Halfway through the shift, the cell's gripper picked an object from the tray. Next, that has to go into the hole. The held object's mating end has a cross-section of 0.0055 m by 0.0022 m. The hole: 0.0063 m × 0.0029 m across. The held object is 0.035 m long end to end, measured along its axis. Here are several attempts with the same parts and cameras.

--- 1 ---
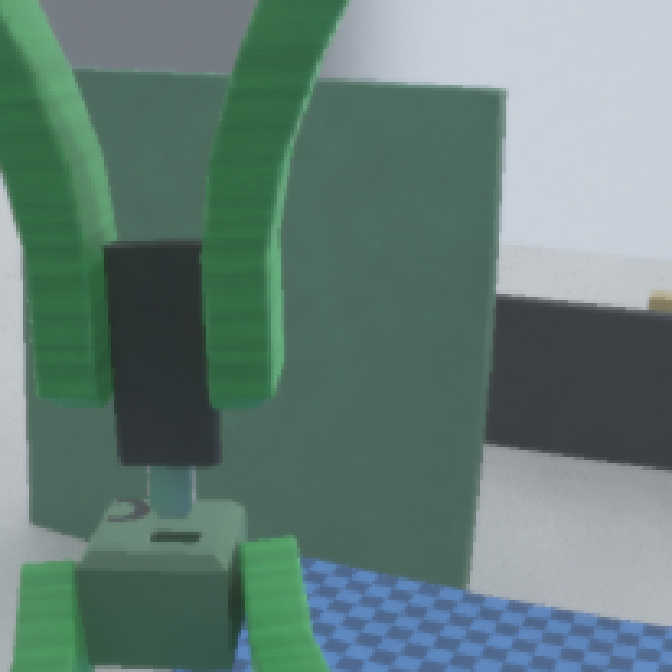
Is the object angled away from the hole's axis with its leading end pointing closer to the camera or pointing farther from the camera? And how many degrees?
0 degrees
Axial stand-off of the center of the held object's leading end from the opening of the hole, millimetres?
2.8 mm

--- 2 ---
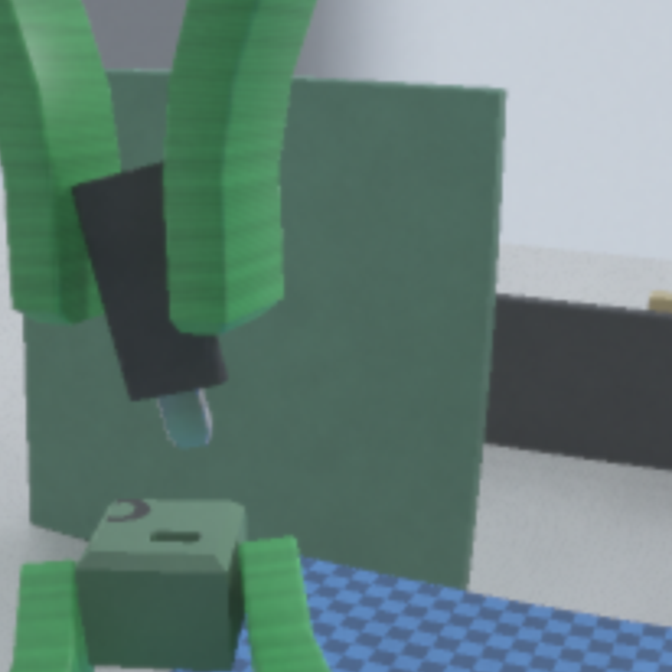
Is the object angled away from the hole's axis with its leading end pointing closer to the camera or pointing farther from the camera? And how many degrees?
4 degrees closer
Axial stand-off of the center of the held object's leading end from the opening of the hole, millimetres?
11.8 mm

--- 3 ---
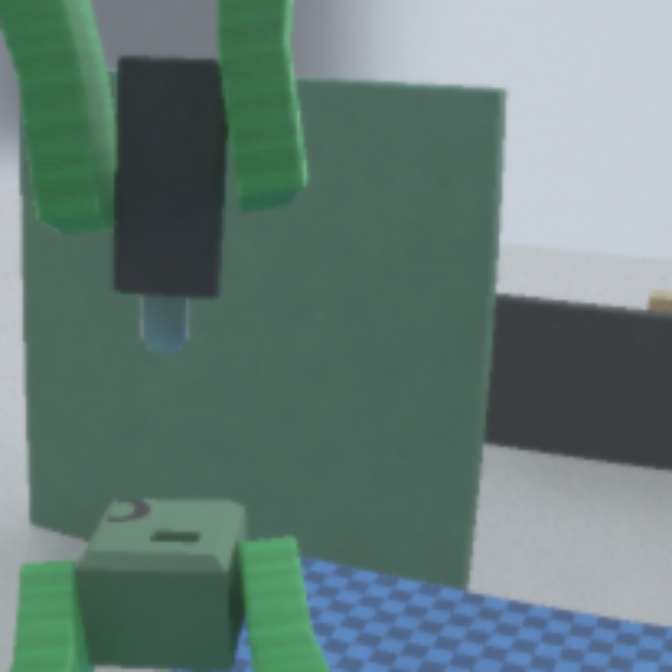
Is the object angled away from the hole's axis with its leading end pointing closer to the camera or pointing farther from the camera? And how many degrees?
5 degrees farther
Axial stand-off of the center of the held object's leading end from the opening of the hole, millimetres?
24.6 mm

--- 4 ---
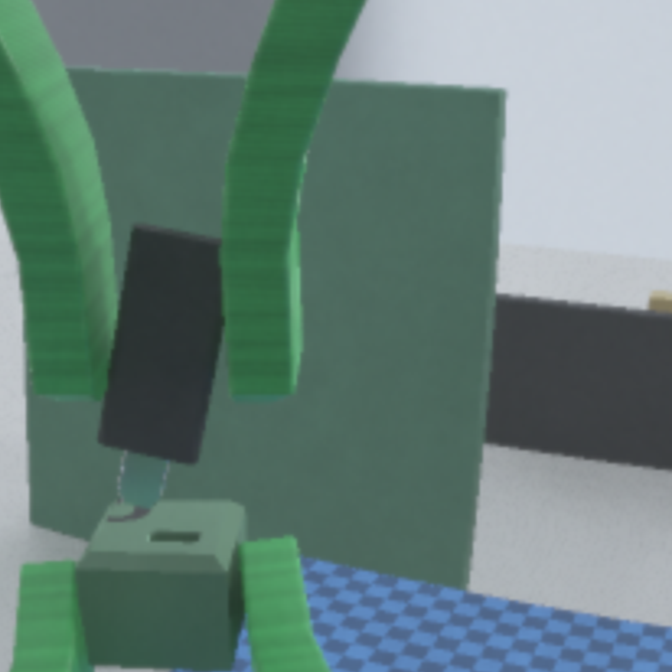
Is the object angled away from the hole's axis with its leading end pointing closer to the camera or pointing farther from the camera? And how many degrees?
2 degrees farther
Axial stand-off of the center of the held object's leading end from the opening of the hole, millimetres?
4.6 mm

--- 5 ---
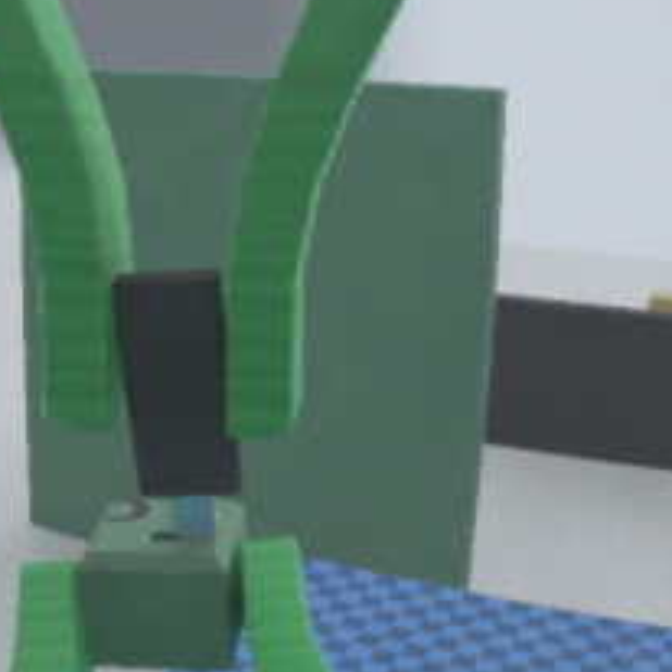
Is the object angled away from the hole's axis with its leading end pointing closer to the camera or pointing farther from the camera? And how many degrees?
6 degrees farther
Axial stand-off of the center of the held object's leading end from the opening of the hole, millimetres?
0.3 mm

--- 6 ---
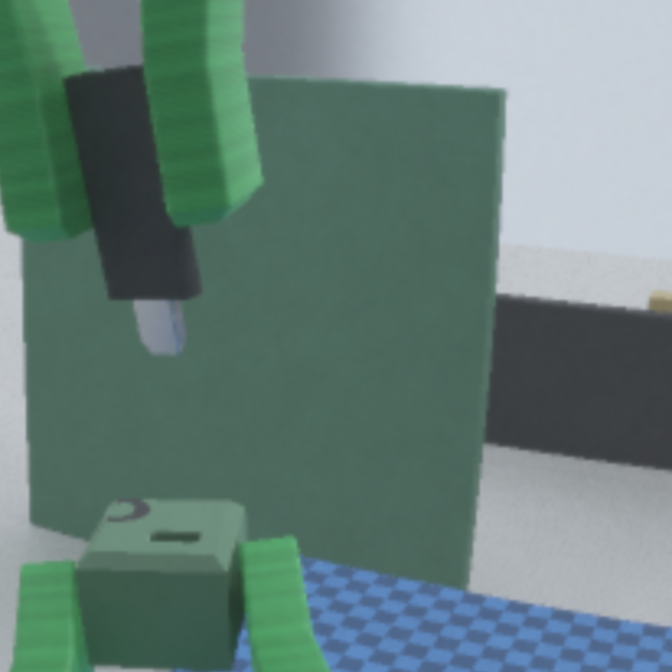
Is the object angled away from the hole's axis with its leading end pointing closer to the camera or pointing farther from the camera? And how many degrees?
4 degrees farther
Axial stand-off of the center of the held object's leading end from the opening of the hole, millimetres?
23.8 mm

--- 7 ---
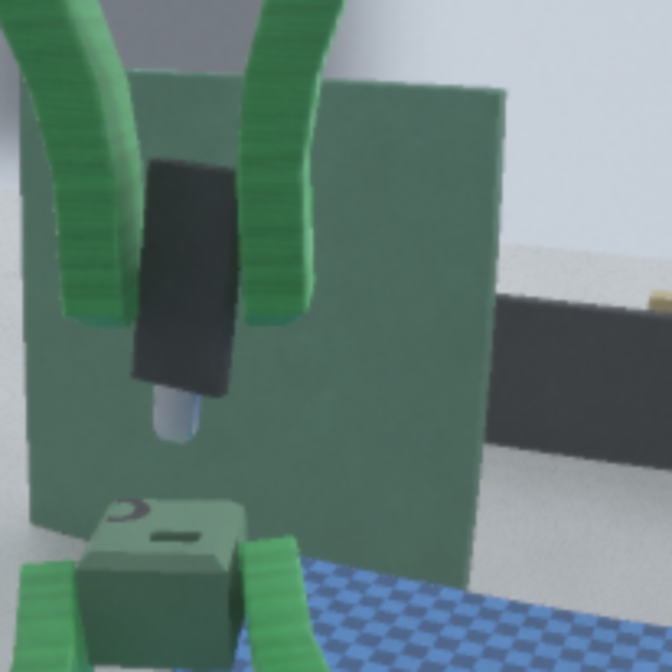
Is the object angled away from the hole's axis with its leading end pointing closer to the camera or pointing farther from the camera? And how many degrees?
2 degrees farther
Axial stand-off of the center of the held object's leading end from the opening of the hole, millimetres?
11.9 mm

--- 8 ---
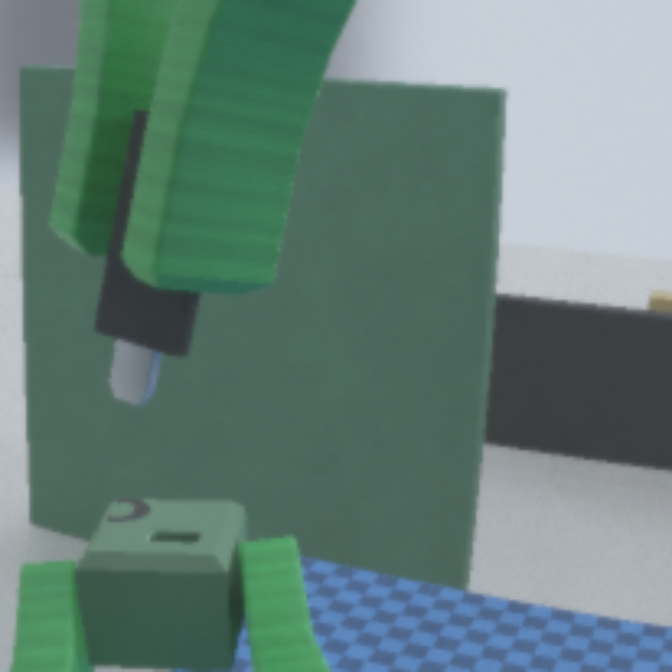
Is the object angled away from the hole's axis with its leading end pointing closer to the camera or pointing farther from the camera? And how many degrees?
3 degrees closer
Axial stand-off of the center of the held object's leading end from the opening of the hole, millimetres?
18.2 mm
